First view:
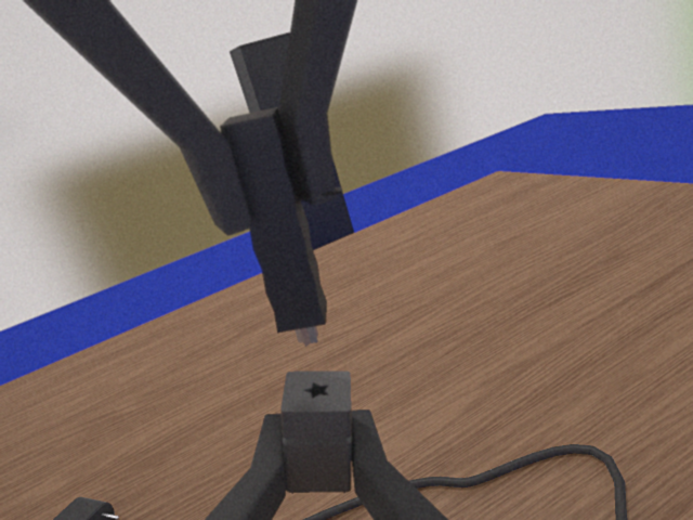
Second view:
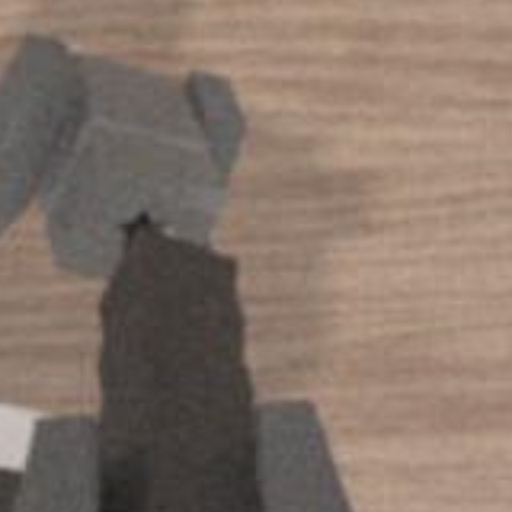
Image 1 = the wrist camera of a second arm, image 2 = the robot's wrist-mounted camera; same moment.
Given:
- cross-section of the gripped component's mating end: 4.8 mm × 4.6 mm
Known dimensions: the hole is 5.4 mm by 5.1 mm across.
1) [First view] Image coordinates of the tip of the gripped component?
[309, 340]
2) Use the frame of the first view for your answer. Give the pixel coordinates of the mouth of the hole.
[317, 390]
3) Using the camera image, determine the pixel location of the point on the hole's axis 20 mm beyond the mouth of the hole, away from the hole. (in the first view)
[314, 309]
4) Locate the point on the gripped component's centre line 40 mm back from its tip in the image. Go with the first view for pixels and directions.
[262, 166]
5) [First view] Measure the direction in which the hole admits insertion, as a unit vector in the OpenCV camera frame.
[0.00, 0.92, 0.40]
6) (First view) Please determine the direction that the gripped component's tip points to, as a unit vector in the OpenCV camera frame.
[0.20, 0.90, 0.40]
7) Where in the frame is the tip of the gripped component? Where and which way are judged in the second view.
[165, 245]
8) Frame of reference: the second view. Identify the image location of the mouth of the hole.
[141, 231]
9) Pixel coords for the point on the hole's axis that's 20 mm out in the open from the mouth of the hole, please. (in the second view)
[182, 358]
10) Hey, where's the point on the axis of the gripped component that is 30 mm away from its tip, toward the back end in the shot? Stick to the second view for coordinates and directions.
[176, 451]
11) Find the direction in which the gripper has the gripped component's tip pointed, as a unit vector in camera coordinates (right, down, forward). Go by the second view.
[-0.08, -0.42, 0.90]
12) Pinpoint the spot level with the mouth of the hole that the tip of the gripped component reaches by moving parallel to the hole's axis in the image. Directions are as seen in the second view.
[146, 189]
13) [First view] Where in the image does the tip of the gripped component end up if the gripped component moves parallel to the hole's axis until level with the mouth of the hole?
[310, 376]
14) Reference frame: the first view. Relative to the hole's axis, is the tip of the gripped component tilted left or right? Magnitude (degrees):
right, 11°
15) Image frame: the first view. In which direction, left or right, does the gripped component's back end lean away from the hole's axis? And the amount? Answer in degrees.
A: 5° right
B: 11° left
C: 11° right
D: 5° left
B
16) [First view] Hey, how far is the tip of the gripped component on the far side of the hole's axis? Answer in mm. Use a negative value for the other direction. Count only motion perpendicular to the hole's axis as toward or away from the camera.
5
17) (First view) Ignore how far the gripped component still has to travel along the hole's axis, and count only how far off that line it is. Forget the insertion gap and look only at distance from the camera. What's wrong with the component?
Too far from the camera.
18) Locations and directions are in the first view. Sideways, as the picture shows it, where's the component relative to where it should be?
Too far left
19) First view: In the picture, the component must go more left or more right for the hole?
More right
